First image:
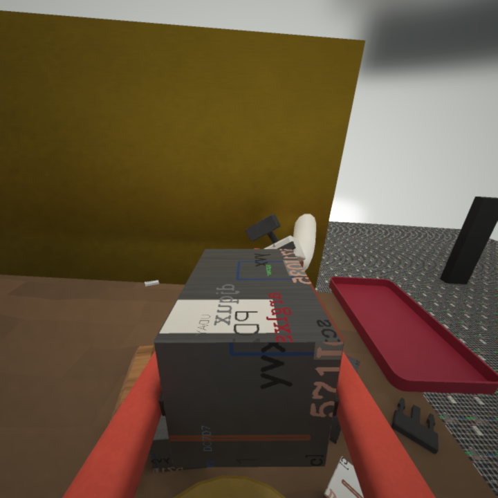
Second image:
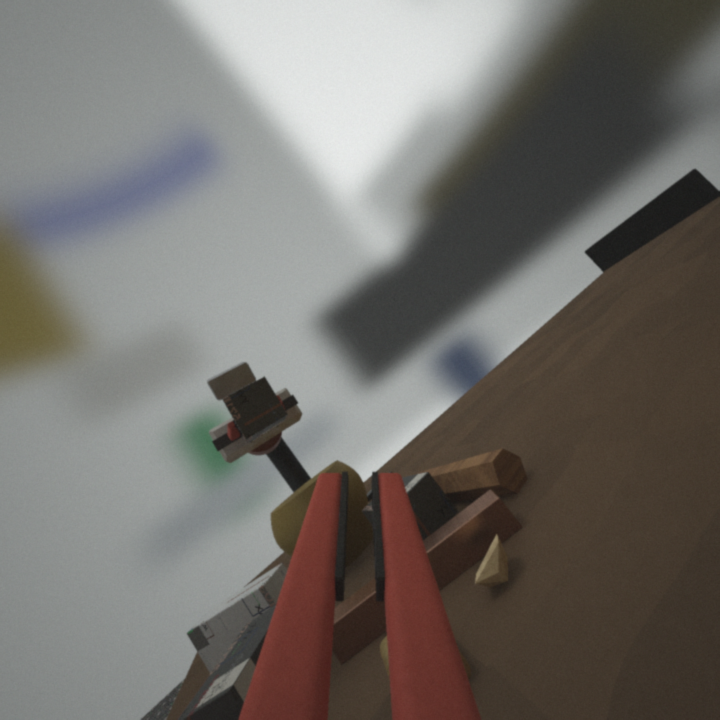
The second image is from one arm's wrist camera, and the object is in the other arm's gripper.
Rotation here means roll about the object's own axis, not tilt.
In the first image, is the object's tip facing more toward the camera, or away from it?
away
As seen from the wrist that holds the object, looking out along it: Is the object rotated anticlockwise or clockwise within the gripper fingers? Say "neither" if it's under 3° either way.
neither
